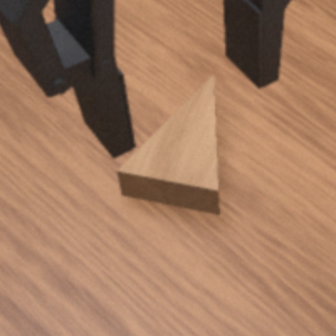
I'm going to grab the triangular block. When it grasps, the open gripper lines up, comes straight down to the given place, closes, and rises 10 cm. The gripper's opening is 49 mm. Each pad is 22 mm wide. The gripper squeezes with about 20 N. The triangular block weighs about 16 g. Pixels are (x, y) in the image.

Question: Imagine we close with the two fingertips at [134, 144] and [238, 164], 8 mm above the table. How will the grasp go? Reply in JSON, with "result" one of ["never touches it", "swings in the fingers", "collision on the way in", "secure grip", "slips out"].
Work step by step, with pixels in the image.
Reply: Way in: clear.
The fingers overlap it by 8 mm from their tips.
Width at the pads: 36 mm
Once gripped, the pads press on it about 20° from head-on.
Weight: about 16 g
Center of mass: [184, 155], 0 mm horizontally from the middle of where it's gripped
The pads can hold that.
Answer: {"result": "secure grip"}
